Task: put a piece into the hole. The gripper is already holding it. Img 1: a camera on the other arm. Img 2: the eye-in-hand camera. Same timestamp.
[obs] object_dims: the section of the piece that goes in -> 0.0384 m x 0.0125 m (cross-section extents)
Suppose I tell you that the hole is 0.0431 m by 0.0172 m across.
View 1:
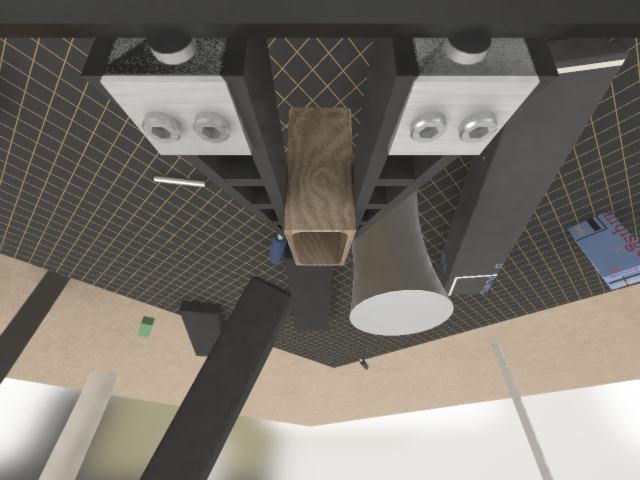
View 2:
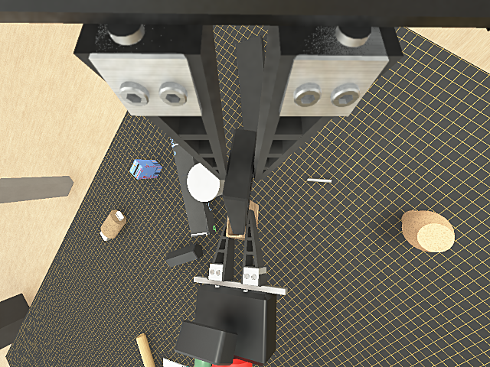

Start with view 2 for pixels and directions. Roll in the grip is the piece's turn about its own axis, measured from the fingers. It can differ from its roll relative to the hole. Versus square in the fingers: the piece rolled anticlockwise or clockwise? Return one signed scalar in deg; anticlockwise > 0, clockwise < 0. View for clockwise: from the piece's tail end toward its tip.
-8

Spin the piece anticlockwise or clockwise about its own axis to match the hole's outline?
anticlockwise

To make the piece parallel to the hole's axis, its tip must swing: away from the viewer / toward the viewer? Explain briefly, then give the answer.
Tip at [241, 216]
50 mm back along its center line: [240, 204]
If it were straight, that would be at [215, 205]
The difference has a component of 19.7 px toward the viewer
At about 0.98 px/mm, that's 19.7 / 0.98 = 20.1 mm
Its tail end leans asin(20.1 / 50) = 24° that way, so its tip points away from the viewer
Answer: toward

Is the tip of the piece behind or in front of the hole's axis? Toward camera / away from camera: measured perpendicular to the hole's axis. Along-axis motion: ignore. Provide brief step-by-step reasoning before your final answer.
View 2: tip at [241, 216], hole at [235, 216]
View 1: tip at [278, 289], hole at [320, 251]
Let g be the gap along the axis, d the offset away from view 2's camera, and s the offset downward in view 2
s ≈ -2.3 mm
In view 2 it looks -5.3 mm out along the axis: 0.5 g + 0.87 d + 0.01 s = -5.3
In view 1 it looks 12.9 mm out along the axis: 0.96 g + 0.09 d - 0.25 s = 12.9
Solving: g = 14.2 mm, d = -14.2 mm
Answer: in front

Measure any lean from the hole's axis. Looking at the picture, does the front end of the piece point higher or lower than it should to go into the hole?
lower

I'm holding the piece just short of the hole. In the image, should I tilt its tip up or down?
Up
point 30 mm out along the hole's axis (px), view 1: [320, 339]
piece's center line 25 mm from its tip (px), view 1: [241, 361]
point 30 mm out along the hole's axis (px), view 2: [222, 210]
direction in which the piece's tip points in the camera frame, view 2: [-0.02, 0.34, 0.94]
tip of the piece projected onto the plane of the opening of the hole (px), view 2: [246, 218]
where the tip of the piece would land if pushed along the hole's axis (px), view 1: [280, 249]

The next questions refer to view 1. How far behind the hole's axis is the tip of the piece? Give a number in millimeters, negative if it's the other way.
-1.7

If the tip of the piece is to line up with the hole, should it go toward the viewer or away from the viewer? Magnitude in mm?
away, 1.7 mm
